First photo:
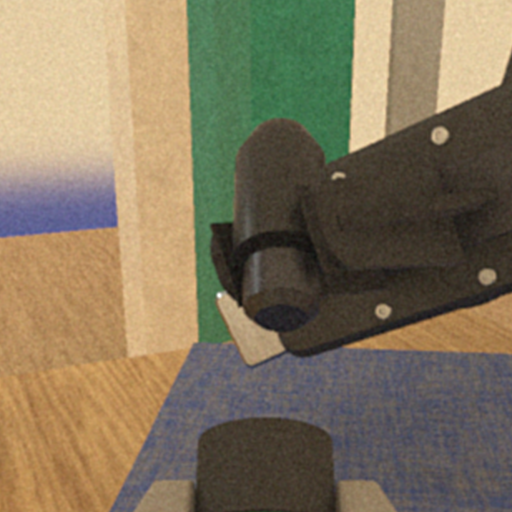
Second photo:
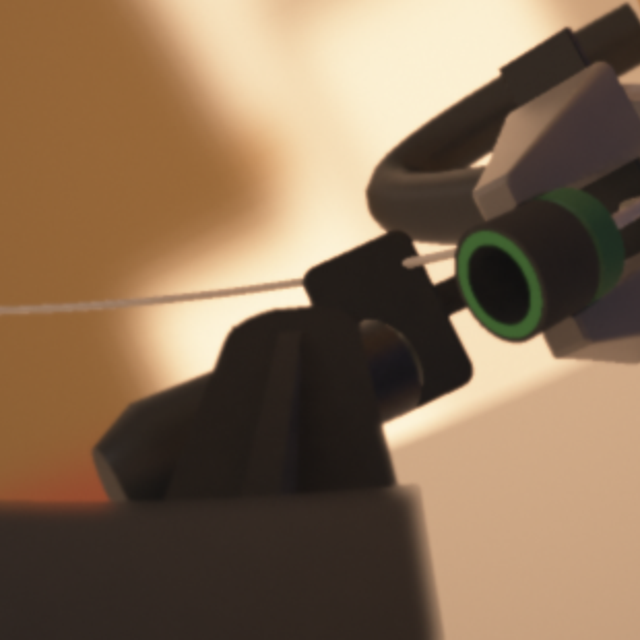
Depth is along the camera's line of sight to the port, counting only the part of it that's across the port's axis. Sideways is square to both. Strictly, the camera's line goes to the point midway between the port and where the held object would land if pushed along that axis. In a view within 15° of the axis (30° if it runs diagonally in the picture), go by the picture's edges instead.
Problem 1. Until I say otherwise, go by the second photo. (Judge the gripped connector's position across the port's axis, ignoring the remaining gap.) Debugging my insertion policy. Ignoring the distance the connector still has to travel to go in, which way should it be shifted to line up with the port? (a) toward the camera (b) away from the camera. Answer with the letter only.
b
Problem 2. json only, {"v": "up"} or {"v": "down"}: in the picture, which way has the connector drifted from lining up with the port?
{"v": "down"}
